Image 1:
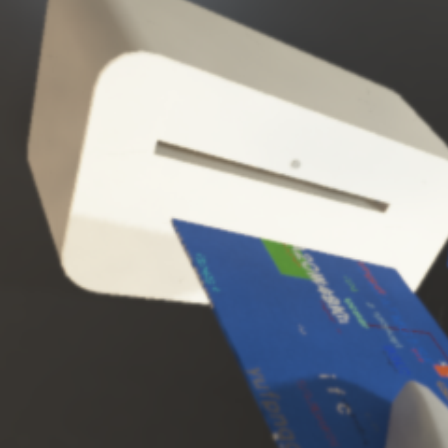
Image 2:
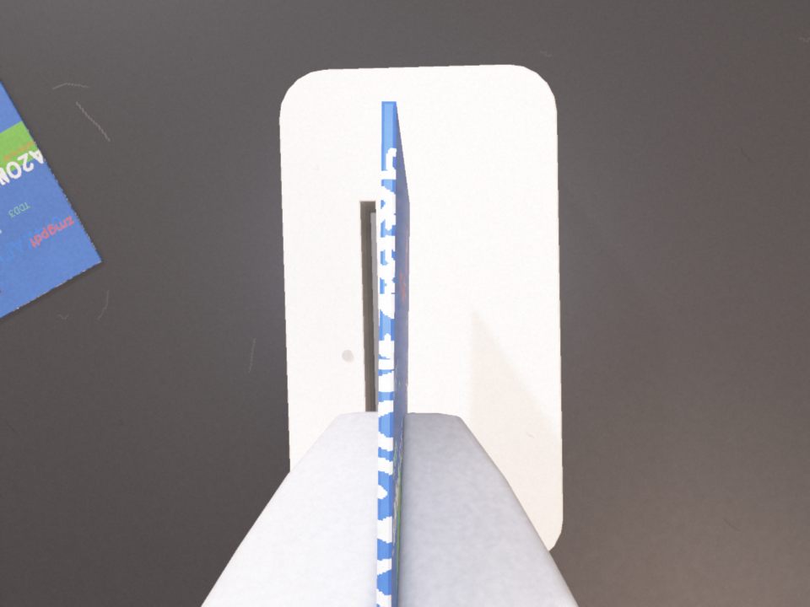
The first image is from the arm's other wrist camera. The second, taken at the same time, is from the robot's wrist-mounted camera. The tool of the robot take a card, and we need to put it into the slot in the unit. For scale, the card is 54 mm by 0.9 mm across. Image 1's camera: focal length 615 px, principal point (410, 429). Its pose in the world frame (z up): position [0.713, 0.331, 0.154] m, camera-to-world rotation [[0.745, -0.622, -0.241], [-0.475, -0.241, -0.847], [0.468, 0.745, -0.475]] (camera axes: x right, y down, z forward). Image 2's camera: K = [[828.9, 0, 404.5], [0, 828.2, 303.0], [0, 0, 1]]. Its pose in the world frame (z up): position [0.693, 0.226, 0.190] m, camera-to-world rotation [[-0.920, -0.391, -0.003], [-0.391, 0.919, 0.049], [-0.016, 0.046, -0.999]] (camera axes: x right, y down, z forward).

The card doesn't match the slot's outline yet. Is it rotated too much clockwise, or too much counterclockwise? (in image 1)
It's rotated too much clockwise.

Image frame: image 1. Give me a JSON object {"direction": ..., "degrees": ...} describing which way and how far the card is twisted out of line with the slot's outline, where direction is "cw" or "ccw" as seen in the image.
{"direction": "cw", "degrees": 2.0}

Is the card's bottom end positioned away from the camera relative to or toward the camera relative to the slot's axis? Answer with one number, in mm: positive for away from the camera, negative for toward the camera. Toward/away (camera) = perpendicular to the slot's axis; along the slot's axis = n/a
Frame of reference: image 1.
3.2
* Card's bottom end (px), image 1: (298, 247)
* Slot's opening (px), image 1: (288, 182)
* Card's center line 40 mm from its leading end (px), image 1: (384, 383)
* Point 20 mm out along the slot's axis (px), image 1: (325, 238)
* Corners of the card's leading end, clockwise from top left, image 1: (178, 218), (391, 266), (389, 269), (177, 222)
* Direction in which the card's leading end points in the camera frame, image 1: [-0.47, -0.75, 0.47]
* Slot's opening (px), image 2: (371, 354)
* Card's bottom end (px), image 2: (405, 368)
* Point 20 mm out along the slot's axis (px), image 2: (364, 368)
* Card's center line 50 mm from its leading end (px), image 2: (398, 427)
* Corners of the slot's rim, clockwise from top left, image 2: (359, 201), (375, 200), (383, 505), (367, 505)
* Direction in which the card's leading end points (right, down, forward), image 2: [0.02, -0.05, 1.00]
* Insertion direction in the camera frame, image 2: [0.02, -0.05, 1.00]
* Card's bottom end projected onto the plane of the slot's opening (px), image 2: (406, 358)
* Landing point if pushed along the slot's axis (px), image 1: (273, 207)

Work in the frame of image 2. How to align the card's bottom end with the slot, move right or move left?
Left

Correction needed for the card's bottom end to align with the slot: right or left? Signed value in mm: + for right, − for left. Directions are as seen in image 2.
-6.4
